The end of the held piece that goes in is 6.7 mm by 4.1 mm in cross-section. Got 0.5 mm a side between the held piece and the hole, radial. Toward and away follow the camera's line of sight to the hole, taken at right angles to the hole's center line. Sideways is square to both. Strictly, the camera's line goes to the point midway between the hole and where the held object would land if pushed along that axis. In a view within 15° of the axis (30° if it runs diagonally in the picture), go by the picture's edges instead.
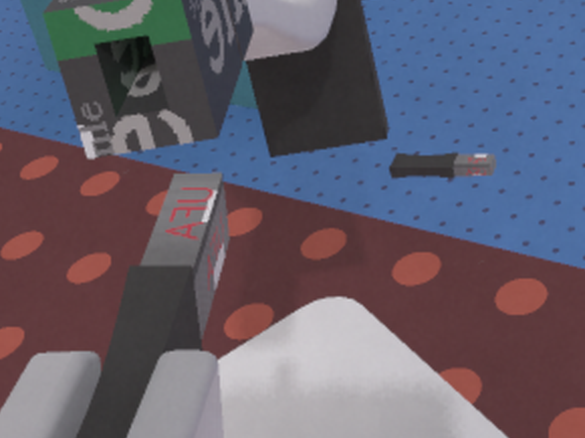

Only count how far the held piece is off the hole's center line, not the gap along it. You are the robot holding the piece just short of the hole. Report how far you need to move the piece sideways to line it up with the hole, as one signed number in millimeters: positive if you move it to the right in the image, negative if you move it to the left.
-10.1 mm
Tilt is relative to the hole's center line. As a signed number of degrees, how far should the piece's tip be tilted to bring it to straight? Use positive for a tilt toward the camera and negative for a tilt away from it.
-3°
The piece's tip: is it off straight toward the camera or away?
Toward, by 3°.
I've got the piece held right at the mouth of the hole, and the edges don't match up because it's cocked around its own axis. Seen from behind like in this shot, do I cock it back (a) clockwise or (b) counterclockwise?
b
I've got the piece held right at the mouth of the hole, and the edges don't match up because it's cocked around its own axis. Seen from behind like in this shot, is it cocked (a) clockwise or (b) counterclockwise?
a
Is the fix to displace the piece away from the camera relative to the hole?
No
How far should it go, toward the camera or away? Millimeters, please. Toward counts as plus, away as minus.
+4.2 mm
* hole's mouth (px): [131, 76]
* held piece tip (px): [203, 204]
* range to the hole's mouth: 11.1 cm
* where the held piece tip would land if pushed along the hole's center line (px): [219, 152]
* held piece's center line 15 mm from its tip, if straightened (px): [165, 320]
